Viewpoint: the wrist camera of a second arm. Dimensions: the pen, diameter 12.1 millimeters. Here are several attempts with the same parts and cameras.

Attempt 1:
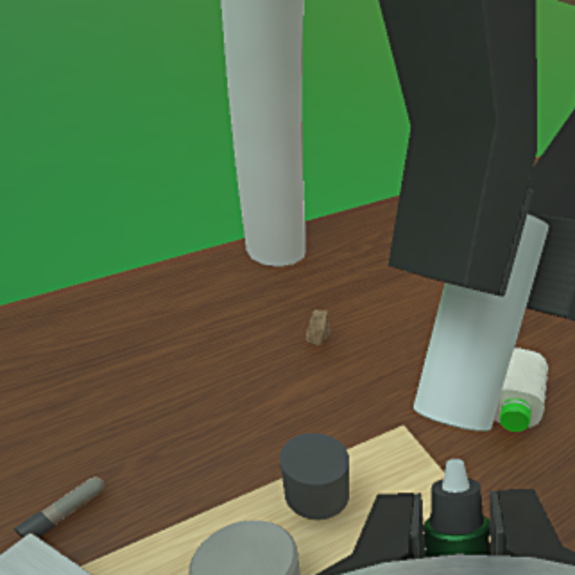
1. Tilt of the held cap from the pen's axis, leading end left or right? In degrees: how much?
left, 17 degrees

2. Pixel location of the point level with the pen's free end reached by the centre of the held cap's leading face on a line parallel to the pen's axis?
(453,461)

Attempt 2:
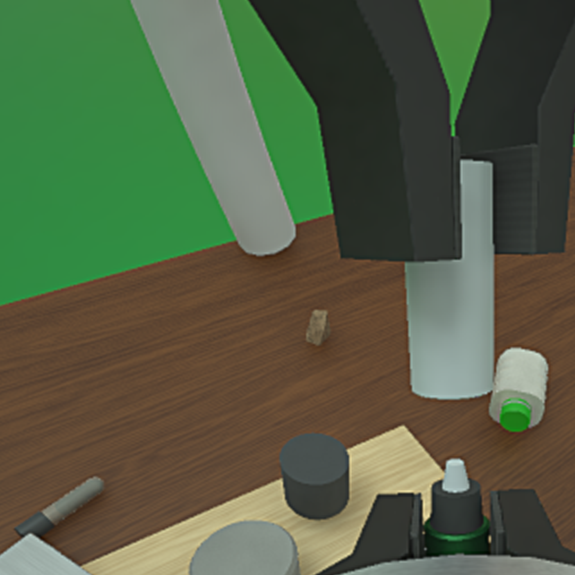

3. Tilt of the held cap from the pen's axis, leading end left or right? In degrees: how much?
0 degrees

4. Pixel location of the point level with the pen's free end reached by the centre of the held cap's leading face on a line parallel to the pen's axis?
(455,462)

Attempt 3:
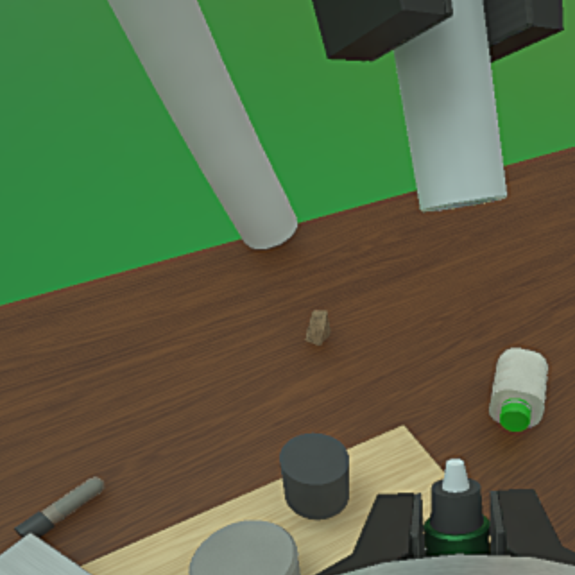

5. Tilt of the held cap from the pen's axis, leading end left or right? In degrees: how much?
right, 8 degrees

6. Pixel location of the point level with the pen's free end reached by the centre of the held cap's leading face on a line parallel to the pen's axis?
(469,453)

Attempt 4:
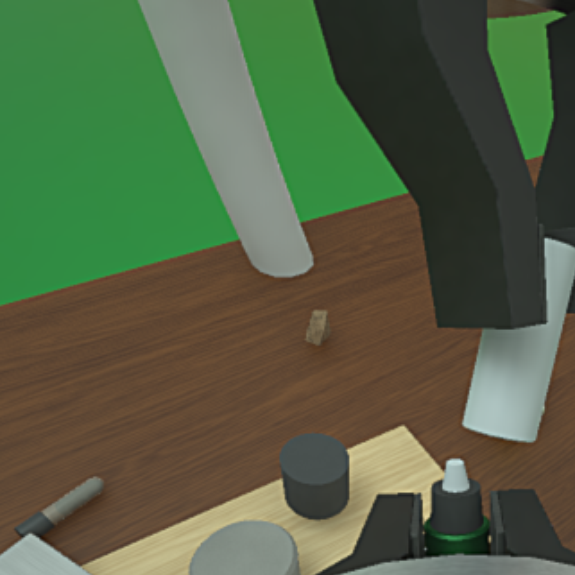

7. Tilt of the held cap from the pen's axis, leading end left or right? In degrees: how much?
left, 13 degrees

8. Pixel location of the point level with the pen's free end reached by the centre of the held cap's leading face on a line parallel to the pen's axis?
(498,448)

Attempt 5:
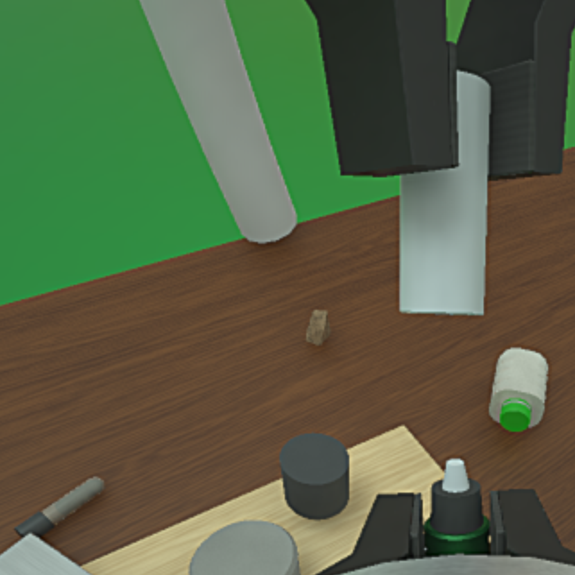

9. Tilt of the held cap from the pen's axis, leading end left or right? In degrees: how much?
left, 3 degrees

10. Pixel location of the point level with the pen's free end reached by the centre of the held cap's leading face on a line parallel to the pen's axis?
(447,454)

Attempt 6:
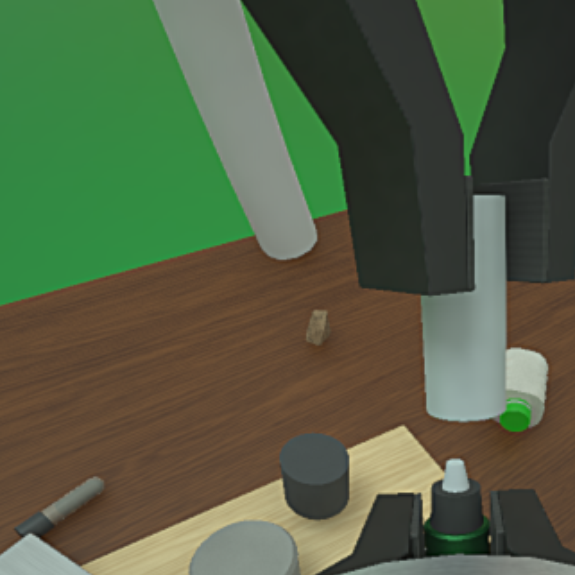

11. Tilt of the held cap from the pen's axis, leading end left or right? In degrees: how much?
0 degrees

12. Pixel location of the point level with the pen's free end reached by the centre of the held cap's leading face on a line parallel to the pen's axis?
(467,457)

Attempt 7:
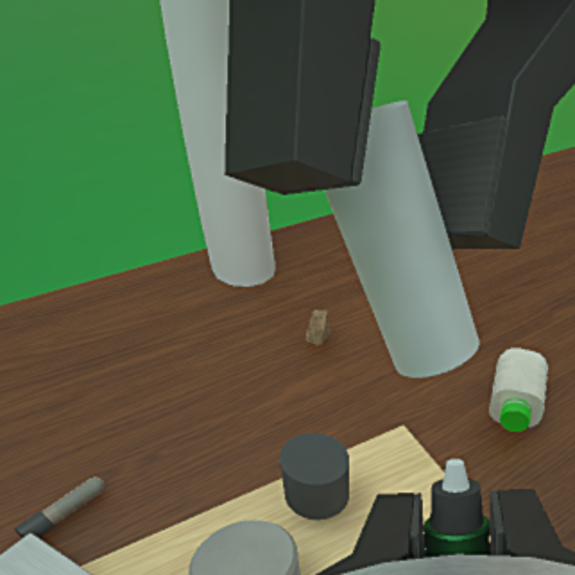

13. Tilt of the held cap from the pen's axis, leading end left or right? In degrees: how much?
right, 16 degrees

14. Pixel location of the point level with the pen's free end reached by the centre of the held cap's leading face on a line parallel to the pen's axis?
(442,471)

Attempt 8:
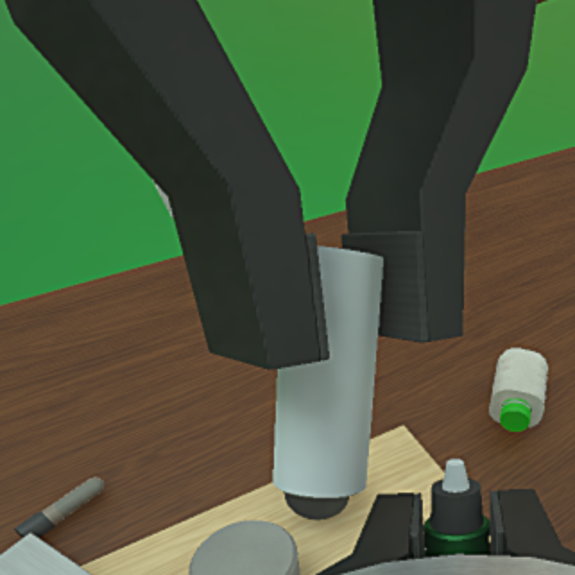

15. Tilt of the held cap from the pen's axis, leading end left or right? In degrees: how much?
left, 9 degrees

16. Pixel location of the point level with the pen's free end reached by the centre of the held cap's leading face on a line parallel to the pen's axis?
(322,498)
